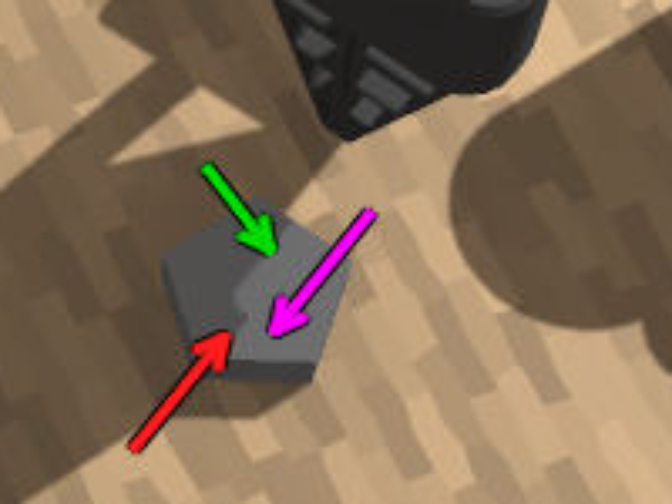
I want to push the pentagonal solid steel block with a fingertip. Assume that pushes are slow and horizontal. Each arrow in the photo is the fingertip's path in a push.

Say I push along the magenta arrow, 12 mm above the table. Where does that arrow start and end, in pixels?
From (369, 214) to (275, 330)

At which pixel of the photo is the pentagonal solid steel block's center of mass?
(255, 296)

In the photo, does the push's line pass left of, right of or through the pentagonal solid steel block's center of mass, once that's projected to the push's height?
Right of it

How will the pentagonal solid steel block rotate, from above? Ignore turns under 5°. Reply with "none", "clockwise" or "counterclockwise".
clockwise
